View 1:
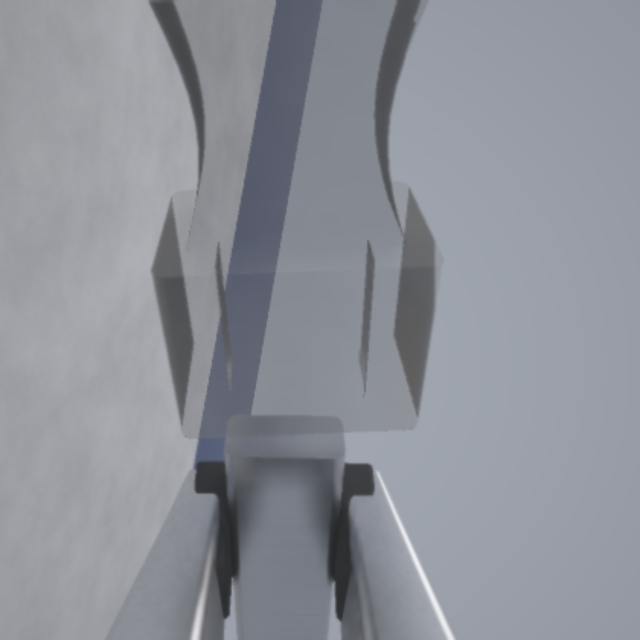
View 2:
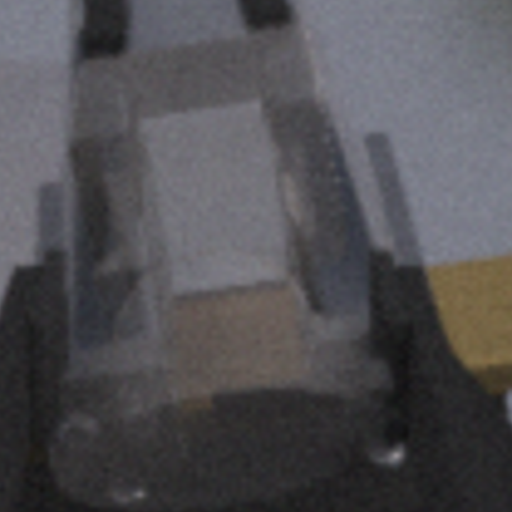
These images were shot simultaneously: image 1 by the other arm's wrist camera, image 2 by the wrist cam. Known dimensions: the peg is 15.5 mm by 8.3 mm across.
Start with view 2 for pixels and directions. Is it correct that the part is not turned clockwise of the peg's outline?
Yes
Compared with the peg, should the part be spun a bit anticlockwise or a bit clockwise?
clockwise
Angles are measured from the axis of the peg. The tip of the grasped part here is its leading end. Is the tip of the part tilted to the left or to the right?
The tip is tilted to the right.
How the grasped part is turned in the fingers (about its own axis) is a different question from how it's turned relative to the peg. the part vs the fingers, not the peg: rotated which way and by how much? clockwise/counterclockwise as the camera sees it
counterclockwise, 10°
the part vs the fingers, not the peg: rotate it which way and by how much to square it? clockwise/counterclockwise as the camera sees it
clockwise, 10°
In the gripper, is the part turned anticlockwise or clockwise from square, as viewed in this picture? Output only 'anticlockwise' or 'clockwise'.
anticlockwise
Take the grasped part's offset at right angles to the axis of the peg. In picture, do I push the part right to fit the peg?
No
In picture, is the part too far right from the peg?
Yes
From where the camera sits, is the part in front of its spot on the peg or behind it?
behind
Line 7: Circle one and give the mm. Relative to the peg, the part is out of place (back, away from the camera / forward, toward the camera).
Back, away from the camera, 1 mm
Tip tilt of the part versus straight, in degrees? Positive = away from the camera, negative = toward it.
-4°
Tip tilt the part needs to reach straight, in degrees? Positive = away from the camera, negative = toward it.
+4°
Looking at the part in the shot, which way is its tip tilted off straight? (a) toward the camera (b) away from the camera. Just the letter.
a
